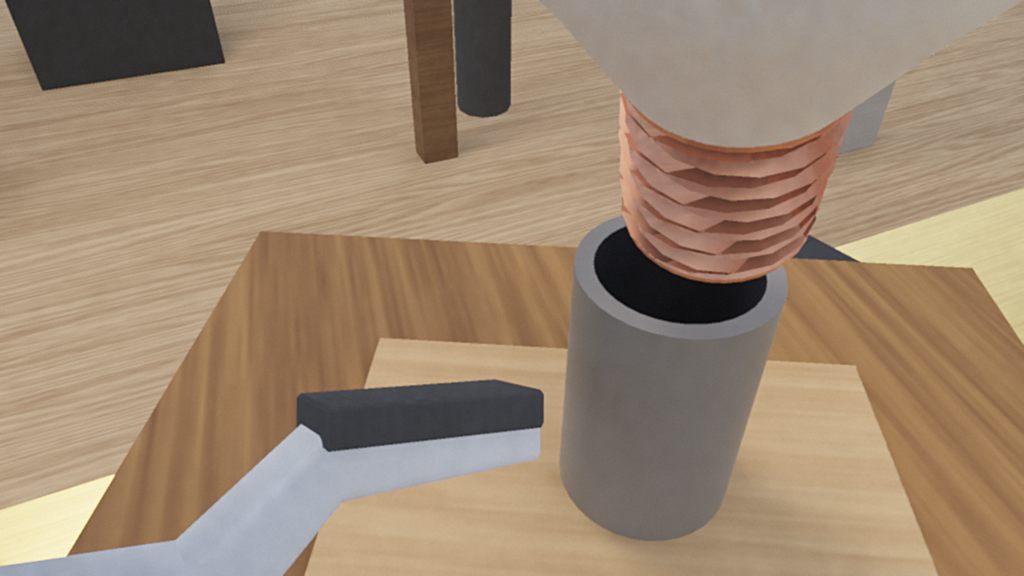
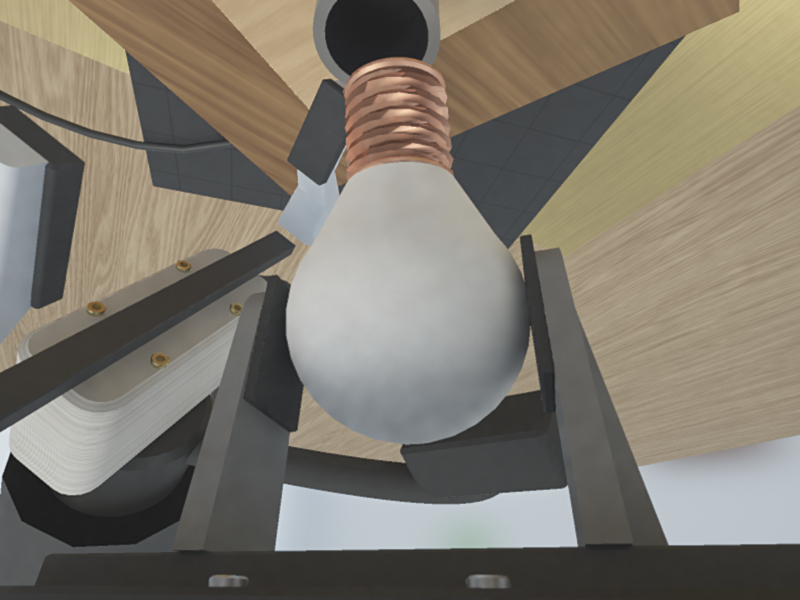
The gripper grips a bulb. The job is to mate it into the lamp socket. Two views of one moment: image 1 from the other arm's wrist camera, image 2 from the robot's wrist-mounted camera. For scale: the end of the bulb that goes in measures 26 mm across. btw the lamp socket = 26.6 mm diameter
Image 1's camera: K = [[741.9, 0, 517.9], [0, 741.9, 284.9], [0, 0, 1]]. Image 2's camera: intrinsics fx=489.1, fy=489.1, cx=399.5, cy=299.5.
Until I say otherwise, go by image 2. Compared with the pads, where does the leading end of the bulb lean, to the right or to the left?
right
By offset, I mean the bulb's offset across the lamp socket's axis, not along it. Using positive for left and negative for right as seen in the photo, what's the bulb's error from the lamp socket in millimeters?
-5 mm
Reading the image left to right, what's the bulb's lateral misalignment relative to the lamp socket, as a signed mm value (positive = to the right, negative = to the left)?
+5 mm
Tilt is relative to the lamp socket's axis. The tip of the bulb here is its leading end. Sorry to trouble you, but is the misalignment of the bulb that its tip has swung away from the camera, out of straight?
No
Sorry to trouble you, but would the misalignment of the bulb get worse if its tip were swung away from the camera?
No
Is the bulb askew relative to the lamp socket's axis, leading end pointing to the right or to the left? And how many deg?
left, 5°
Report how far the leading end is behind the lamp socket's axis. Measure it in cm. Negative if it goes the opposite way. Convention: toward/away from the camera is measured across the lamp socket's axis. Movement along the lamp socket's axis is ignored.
0.3
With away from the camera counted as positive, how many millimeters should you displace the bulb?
-3 mm
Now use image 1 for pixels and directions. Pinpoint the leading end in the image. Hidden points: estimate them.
(715, 209)
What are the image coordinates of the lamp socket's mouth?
(679, 267)
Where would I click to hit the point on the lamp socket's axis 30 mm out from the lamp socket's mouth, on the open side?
(713, 84)
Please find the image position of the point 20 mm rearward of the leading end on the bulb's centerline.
(732, 99)
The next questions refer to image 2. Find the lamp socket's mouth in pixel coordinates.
(376, 39)
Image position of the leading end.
(395, 89)
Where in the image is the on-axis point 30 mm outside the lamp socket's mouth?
(372, 118)
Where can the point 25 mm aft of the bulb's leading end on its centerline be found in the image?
(400, 183)
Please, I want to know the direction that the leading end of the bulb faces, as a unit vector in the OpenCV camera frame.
[-0.05, -0.98, 0.18]
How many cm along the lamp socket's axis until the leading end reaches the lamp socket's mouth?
1.5 cm
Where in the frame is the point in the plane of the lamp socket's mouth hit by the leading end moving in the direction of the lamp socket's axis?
(395, 52)
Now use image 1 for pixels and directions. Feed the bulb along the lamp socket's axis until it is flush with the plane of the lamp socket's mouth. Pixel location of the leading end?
(698, 291)
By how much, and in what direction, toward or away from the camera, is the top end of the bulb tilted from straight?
19° toward the camera
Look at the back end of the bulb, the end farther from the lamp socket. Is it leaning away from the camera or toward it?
Toward it
